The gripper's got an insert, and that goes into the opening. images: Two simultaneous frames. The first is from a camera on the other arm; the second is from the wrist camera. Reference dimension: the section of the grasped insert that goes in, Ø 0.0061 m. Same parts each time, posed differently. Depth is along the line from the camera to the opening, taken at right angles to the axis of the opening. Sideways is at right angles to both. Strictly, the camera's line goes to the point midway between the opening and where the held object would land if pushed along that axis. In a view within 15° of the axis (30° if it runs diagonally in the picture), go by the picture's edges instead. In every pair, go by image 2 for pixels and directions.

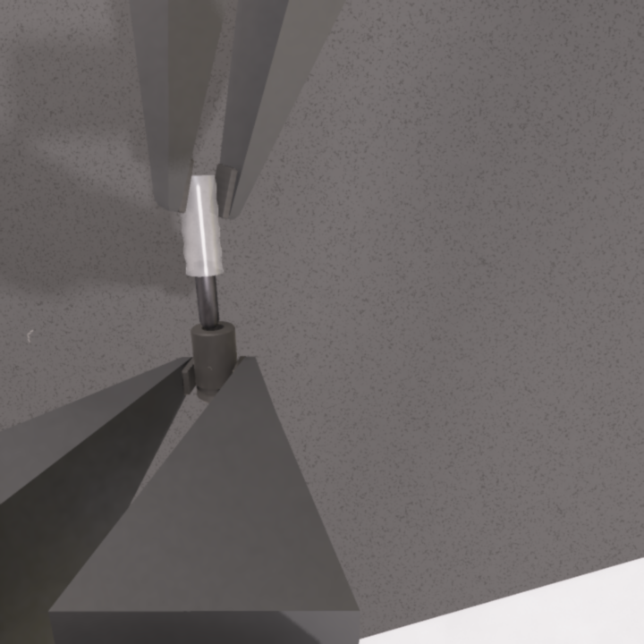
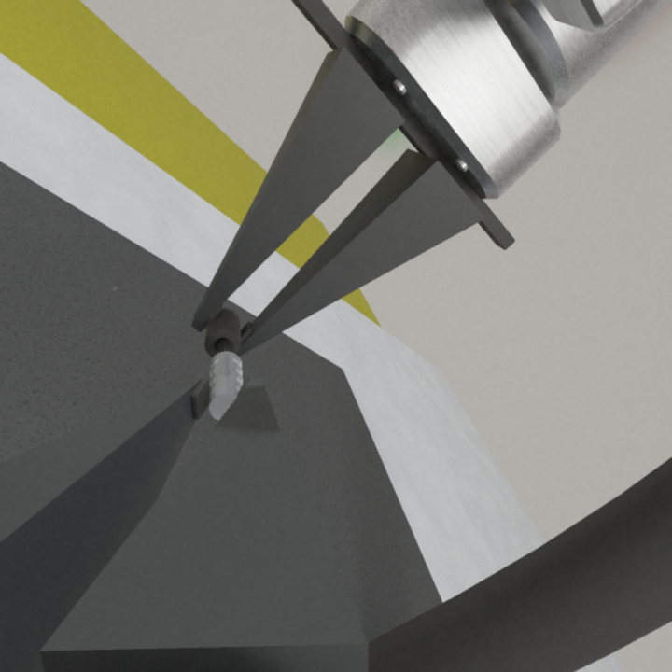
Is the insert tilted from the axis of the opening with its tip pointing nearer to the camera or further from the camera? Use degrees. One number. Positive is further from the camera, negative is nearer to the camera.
0
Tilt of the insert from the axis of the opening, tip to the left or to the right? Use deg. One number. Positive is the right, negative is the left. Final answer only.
-1
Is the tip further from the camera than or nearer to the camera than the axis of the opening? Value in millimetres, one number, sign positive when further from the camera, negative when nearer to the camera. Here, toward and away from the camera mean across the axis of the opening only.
-1
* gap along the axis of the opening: 1 mm

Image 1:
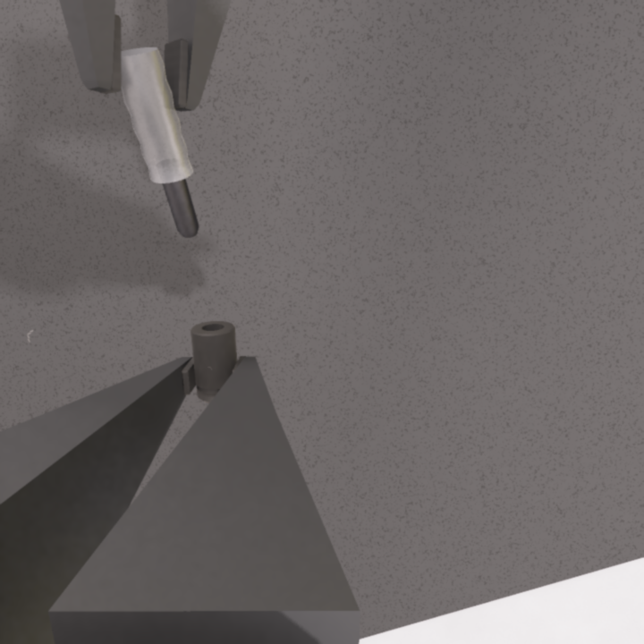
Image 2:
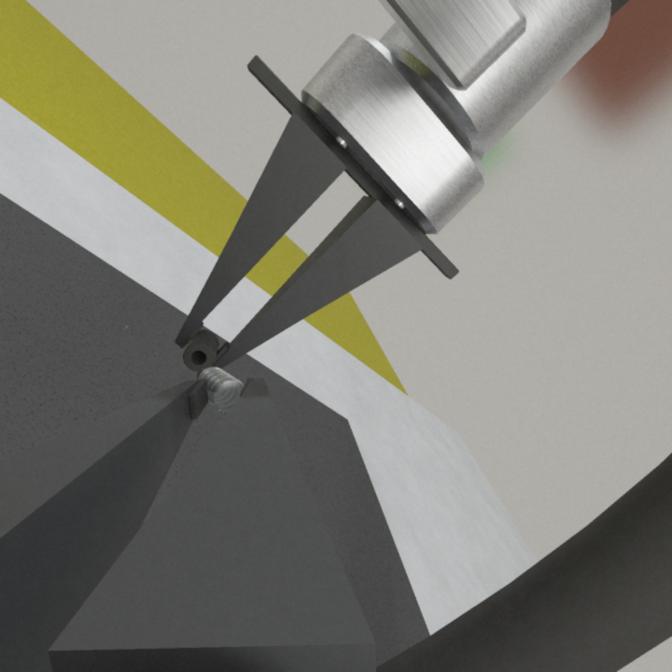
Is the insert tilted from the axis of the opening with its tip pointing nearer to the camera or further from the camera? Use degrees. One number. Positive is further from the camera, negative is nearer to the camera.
18
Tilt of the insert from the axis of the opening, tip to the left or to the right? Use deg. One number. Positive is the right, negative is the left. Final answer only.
-12
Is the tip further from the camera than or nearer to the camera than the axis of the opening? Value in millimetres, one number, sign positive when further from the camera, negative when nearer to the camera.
-5
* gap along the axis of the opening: 30 mm

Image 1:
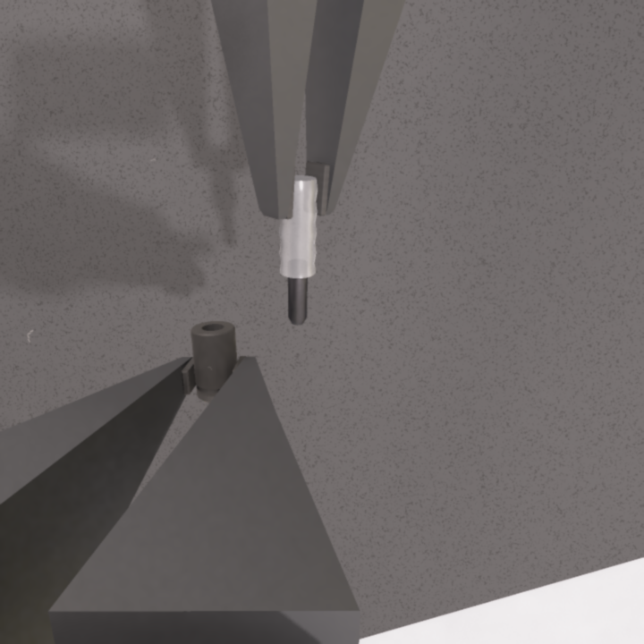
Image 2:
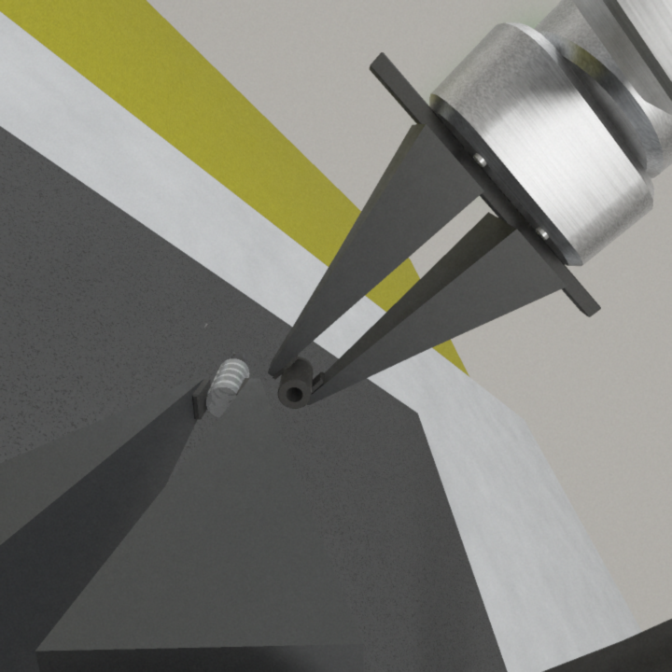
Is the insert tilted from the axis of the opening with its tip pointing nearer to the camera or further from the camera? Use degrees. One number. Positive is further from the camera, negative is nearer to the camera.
8
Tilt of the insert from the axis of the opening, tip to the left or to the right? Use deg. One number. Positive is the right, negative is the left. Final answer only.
-2
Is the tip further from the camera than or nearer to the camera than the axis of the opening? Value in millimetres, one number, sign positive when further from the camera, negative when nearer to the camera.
-9
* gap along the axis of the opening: 0 mm

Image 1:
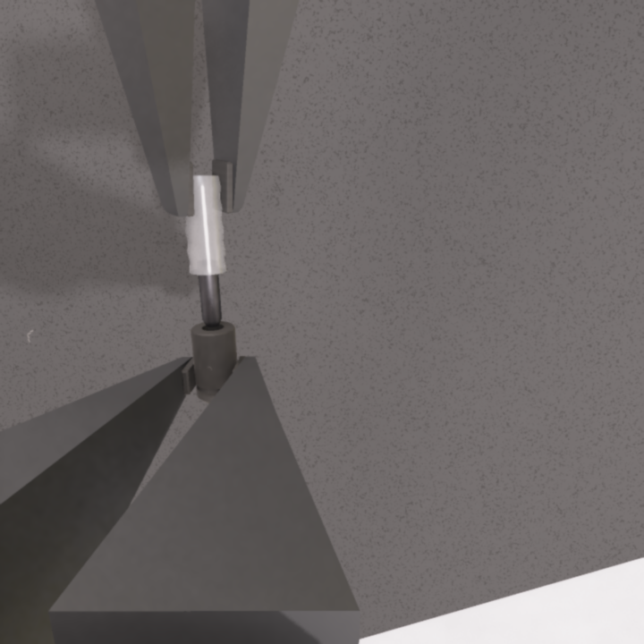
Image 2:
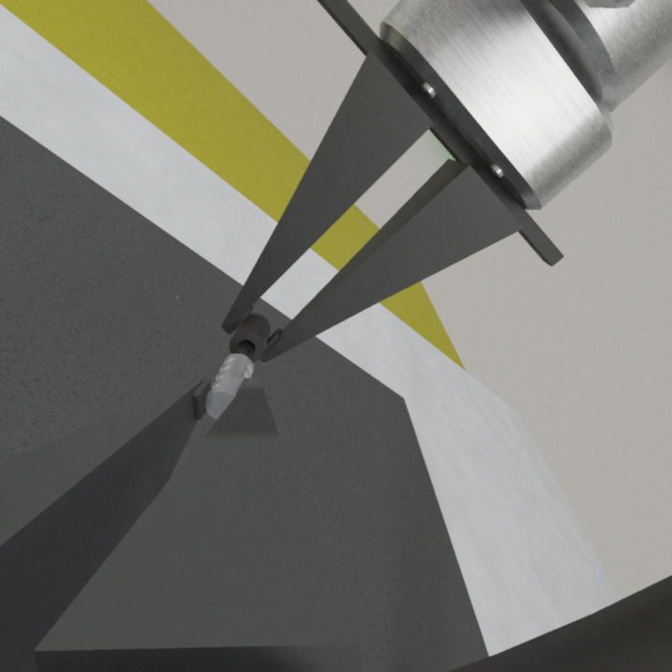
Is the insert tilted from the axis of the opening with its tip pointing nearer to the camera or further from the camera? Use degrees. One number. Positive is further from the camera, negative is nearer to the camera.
0
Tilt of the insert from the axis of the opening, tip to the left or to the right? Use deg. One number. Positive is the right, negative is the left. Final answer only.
0
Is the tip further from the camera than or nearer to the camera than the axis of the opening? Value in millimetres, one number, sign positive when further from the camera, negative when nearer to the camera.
0
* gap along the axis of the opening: 1 mm

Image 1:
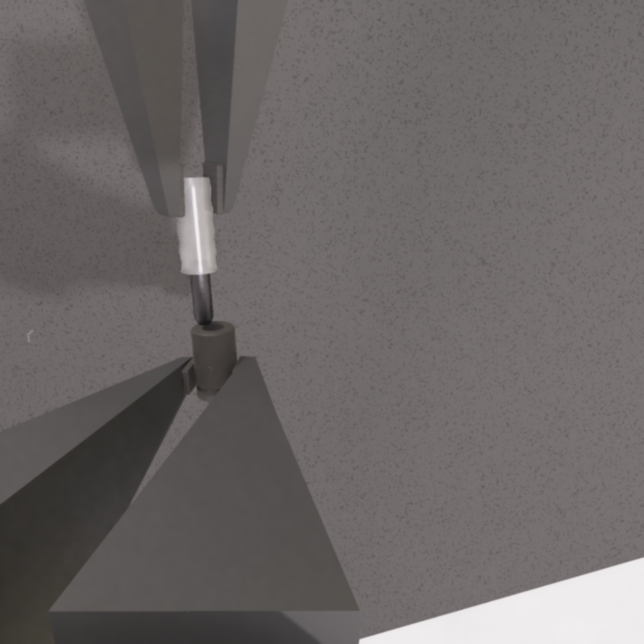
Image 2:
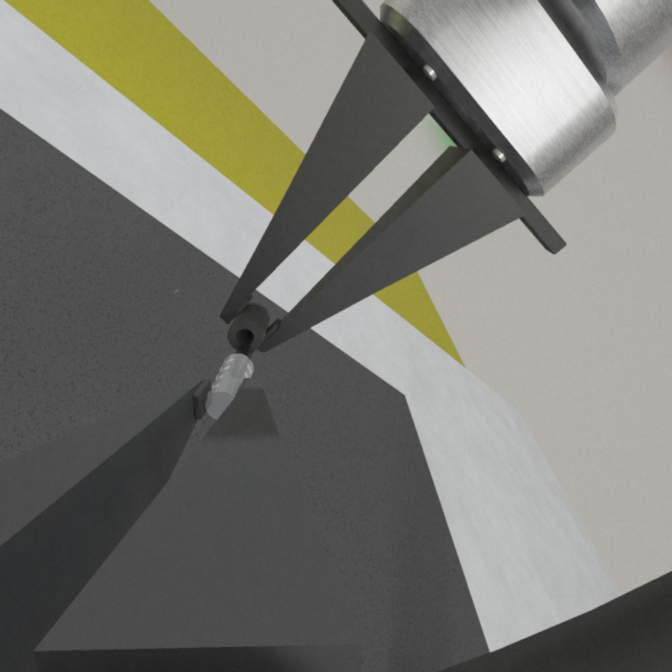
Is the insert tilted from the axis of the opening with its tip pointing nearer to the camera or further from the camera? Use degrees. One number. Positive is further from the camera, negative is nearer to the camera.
0
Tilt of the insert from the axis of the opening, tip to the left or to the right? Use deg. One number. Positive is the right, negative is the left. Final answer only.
0
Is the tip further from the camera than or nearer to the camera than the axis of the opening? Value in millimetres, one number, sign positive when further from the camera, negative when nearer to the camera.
4
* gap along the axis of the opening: 0 mm
